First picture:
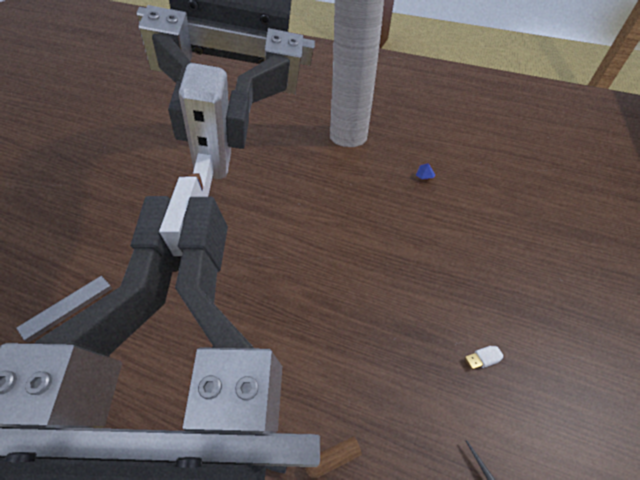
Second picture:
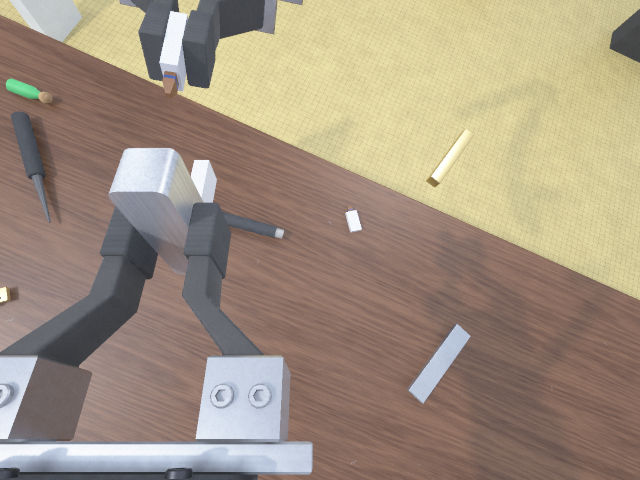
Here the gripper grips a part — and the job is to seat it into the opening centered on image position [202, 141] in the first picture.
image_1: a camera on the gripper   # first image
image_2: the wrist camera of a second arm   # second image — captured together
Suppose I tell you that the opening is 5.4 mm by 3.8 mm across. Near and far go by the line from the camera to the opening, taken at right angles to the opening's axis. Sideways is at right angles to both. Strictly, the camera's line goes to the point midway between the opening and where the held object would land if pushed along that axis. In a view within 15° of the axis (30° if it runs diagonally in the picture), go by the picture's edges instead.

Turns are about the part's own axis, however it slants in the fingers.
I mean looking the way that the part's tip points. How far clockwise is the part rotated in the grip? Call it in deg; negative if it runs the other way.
-0.1
